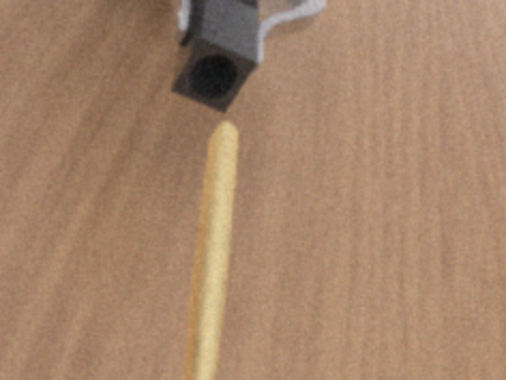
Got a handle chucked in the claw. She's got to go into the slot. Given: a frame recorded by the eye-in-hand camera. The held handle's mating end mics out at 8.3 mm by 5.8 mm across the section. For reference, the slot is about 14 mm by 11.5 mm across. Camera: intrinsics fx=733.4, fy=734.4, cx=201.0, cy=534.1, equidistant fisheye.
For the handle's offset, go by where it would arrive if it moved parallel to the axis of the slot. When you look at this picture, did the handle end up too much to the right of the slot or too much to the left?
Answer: right
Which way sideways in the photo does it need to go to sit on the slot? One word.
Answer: left
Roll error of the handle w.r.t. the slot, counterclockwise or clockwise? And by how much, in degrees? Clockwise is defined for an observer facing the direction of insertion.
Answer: 3° counterclockwise
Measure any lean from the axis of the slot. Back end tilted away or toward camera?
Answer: away
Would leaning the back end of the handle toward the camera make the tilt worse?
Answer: No
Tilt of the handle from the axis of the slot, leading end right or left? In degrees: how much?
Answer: 1° right
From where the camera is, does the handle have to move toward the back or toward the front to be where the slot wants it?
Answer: front
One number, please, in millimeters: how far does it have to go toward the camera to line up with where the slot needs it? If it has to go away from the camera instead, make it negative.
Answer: +1.6 mm
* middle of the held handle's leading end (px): [224, 129]
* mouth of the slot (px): [213, 76]
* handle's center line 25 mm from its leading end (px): [217, 194]
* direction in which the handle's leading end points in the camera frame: [0.08, -0.91, 0.40]
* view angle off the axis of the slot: 29°
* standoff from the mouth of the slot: 23.7 mm
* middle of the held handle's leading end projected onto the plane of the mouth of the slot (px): [228, 82]
